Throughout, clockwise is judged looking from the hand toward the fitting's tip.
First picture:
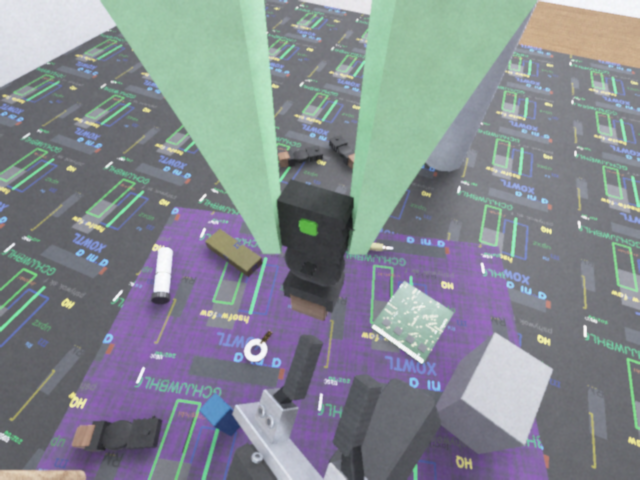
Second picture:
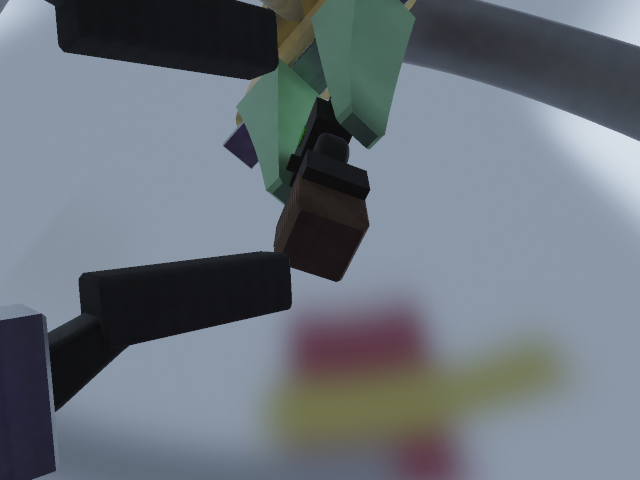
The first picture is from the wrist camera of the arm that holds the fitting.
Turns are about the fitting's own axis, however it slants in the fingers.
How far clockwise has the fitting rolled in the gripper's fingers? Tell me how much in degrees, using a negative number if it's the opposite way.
21.4
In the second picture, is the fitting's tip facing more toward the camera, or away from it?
toward
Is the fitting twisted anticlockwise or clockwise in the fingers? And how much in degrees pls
21.4° clockwise
